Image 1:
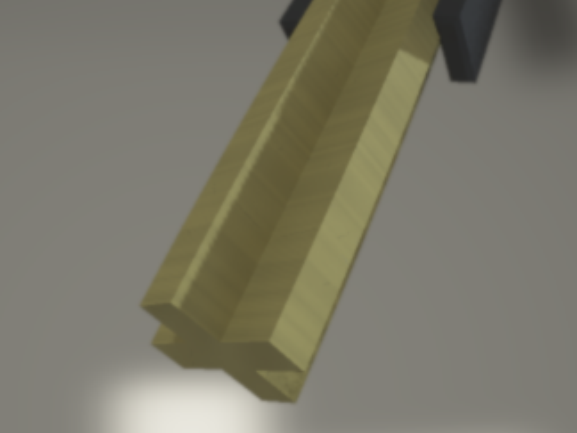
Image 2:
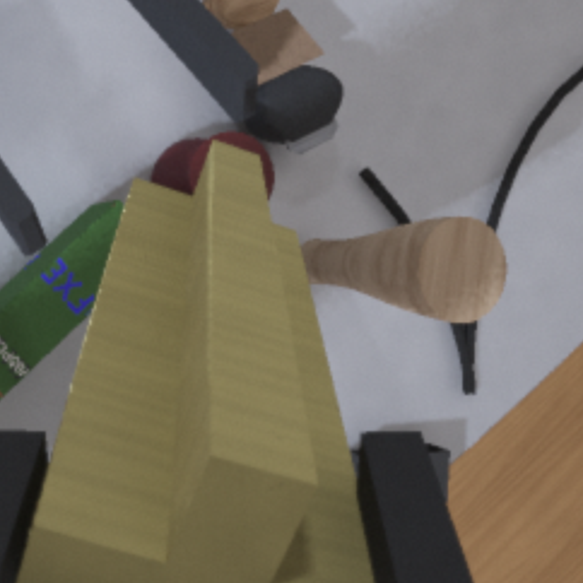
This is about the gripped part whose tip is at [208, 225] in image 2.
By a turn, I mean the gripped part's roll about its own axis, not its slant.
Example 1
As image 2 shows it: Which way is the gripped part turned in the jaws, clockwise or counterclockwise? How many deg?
19 degrees clockwise
